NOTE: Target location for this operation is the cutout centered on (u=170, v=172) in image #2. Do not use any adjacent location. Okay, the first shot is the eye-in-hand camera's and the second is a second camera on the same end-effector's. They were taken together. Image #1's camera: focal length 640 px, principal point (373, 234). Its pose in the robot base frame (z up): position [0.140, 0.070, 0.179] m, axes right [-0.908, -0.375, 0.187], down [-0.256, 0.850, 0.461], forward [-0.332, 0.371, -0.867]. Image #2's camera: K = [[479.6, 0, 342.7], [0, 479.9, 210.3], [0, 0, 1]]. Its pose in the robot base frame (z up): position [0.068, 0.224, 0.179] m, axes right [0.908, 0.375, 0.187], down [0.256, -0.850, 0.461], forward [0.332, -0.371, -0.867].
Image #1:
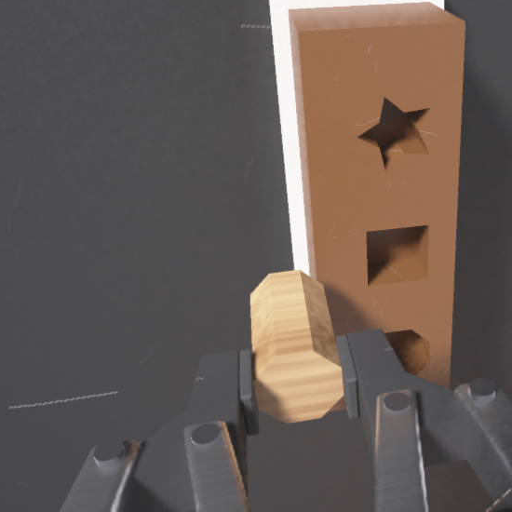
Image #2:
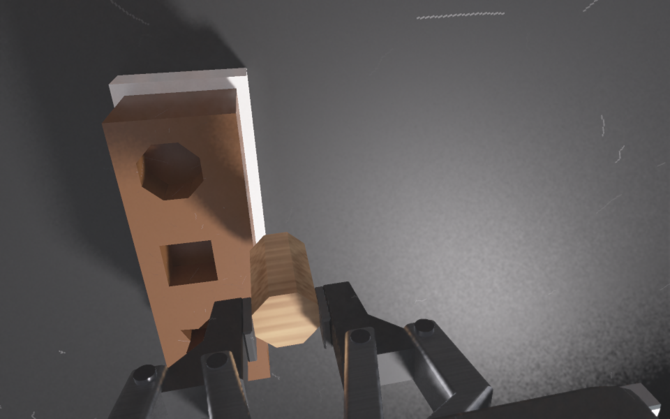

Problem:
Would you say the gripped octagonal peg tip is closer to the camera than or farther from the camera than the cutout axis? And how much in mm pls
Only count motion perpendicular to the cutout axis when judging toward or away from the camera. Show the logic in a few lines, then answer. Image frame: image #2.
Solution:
Image #2: leading end at (278, 256), cutout at (170, 172)
Image #1: leading end at (288, 302), cutout at (398, 357)
Let g be the gap along the axis, d the offset away from image #2's camera, and s the offset to the right in image #2
s ≈ 33.0 mm
In image #2 it looks 15.4 mm out along the axis: 0.41 g + 0.88 d - 0.24 s = 15.4
In image #1 it looks -20.7 mm out along the axis: 0.65 g - 0.69 d - 0.32 s = -20.7
Solving: g = 8.4 mm, d = 22.6 mm
Answer: farther, 22.6 mm
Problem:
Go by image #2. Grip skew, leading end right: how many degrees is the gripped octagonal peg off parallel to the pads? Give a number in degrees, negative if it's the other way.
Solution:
0
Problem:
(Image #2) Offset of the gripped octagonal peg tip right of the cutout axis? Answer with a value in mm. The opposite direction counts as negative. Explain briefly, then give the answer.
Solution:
Leading end at (278, 256), cutout at (170, 172)
Gap along the axis ≈ 8.5 mm
Pushed straight in, it lands at (276, 242)
Its miss has a component of 109.1 px right
Scale that way ≈ 3.3 px/mm
Offset = 109.1 / 3.3 = 33.1 mm
Answer: 33.1
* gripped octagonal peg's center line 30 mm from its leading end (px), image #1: (299, 386)
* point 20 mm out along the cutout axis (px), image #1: (416, 407)
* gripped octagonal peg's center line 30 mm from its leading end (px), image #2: (286, 319)
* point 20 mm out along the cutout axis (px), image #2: (160, 202)
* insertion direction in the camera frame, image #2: [-0.19, -0.46, 0.87]
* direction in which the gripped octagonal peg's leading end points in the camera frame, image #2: [-0.19, -0.46, 0.87]
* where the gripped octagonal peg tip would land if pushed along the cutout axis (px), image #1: (286, 283)
